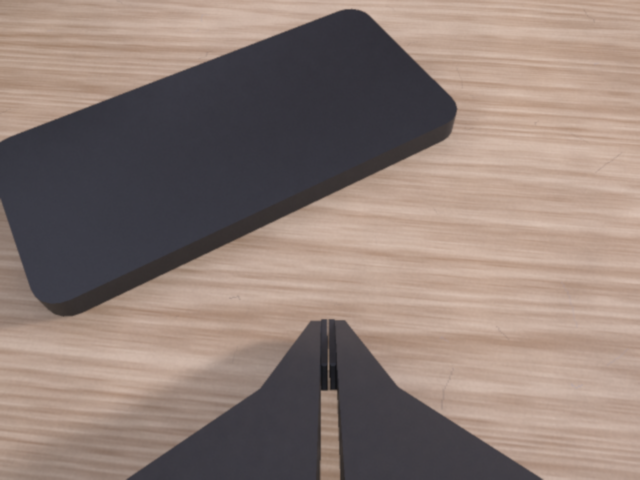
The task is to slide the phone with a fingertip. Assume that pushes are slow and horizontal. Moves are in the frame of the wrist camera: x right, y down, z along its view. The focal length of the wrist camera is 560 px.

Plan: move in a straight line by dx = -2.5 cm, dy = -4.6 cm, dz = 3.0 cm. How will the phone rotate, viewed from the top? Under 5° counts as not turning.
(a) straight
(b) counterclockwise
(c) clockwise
a

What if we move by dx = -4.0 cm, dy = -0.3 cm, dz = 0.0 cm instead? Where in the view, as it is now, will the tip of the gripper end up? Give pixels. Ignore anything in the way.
[169, 320]
